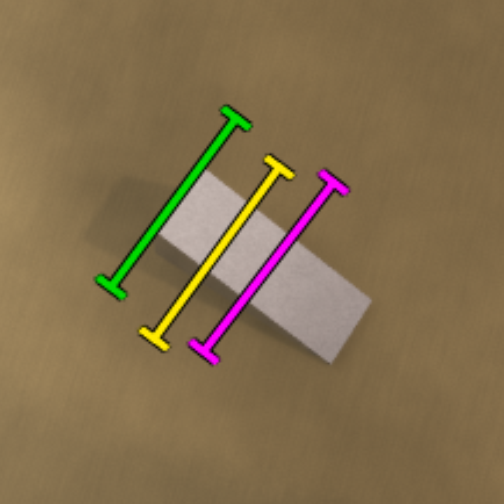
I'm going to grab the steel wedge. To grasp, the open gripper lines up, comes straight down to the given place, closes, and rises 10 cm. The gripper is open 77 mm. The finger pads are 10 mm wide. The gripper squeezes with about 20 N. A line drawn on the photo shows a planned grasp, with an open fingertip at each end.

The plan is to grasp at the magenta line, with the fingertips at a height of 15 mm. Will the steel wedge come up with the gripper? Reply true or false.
true
